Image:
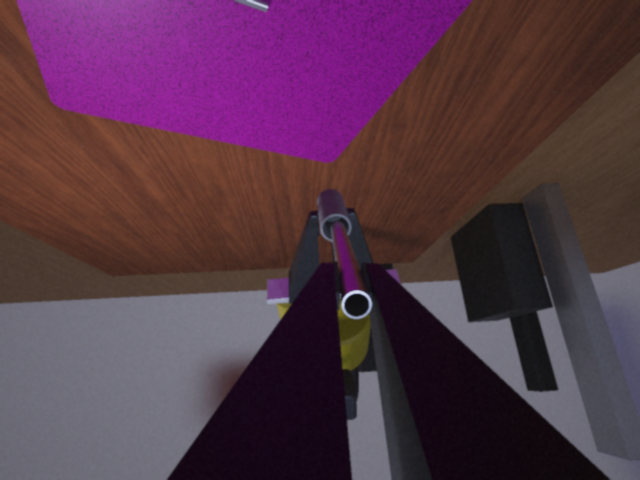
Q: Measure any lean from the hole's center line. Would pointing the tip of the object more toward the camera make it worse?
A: No
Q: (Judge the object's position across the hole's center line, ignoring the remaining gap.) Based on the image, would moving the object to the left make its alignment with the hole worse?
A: No
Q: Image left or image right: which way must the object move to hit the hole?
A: Image left
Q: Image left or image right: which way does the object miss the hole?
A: Image right
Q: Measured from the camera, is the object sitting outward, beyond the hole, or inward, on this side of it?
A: Inward
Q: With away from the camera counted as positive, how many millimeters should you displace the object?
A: 4.2 mm
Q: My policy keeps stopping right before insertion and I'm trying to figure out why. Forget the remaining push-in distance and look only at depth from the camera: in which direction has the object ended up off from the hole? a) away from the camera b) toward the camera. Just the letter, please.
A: b
